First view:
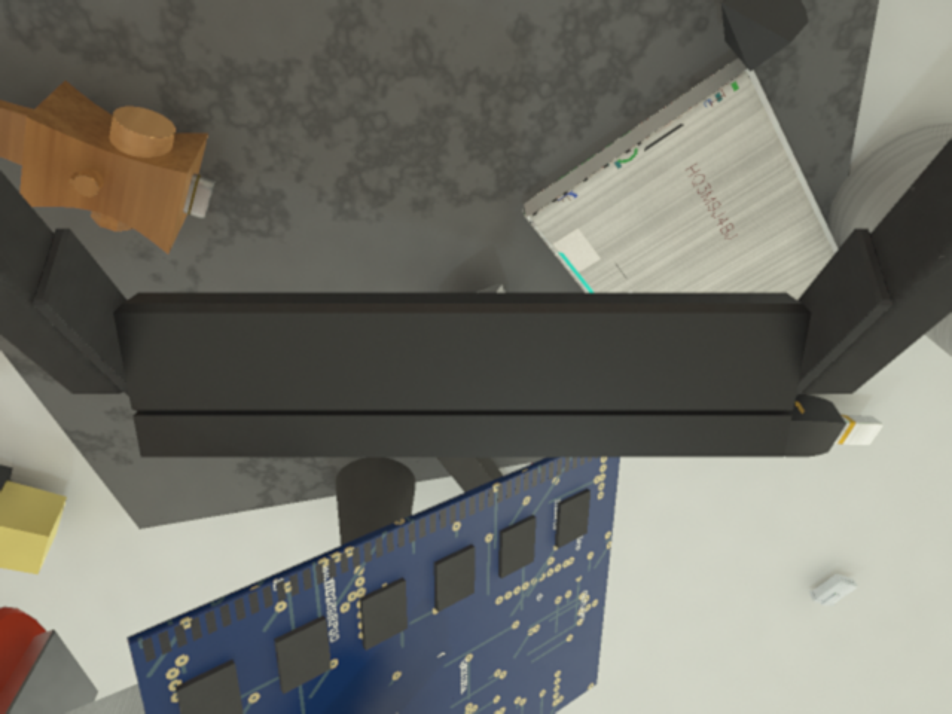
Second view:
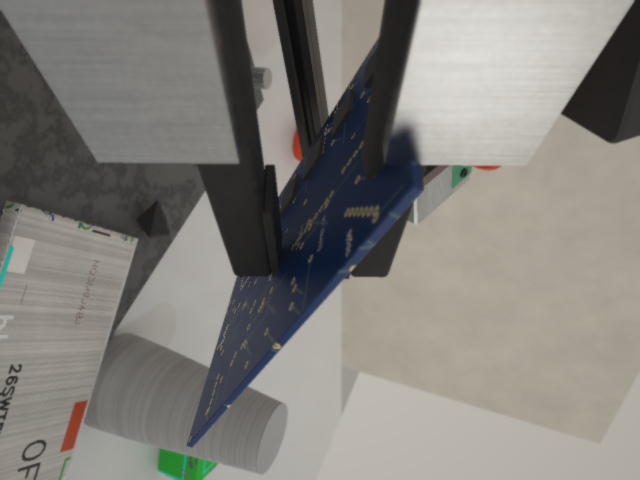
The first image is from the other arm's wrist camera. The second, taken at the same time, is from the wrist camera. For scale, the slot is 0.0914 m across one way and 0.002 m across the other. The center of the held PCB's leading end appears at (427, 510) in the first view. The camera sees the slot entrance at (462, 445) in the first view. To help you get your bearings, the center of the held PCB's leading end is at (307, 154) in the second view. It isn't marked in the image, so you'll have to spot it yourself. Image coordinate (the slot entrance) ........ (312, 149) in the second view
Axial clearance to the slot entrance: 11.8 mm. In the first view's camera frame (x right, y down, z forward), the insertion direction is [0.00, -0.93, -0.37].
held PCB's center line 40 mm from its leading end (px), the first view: (430, 692)
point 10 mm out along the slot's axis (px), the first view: (462, 500)
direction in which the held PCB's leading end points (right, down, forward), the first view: [0.00, -0.92, -0.40]
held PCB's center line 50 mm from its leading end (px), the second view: (281, 286)
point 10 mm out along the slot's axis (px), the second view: (310, 167)
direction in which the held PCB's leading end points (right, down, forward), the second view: [0.11, -0.67, 0.74]
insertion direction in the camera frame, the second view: [0.08, -0.67, 0.74]
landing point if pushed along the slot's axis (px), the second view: (311, 133)
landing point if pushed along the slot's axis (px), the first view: (425, 446)
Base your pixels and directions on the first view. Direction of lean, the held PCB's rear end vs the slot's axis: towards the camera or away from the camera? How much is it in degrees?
away, 1.5 deg
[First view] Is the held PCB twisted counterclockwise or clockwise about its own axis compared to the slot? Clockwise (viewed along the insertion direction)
clockwise
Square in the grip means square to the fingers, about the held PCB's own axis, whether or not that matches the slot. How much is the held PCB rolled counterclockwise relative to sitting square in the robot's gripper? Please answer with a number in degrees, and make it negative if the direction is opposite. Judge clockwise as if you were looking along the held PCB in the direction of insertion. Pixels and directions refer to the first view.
-27.5
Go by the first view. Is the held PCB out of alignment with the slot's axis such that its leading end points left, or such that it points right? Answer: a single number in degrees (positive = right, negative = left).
0.0
